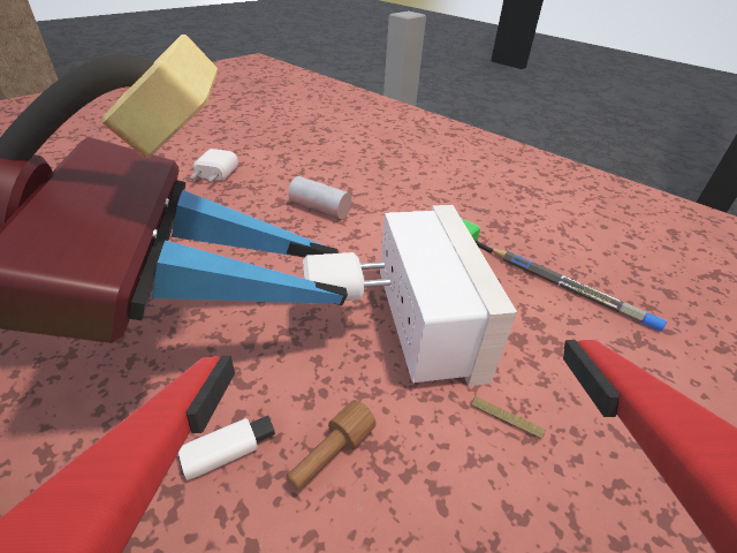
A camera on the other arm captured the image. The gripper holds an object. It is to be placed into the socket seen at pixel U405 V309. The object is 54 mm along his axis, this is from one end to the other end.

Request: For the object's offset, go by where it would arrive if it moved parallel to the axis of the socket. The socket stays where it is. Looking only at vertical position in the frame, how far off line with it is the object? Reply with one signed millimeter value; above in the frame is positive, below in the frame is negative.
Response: +24.3 mm
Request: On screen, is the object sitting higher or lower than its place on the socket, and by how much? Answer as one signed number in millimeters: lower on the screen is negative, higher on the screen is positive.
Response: +24.3 mm
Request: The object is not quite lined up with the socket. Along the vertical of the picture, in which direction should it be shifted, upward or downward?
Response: Downward
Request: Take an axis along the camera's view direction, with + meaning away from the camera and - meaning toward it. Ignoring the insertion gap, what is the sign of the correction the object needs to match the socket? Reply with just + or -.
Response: -
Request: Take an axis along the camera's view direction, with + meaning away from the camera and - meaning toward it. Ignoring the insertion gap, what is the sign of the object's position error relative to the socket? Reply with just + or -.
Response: +
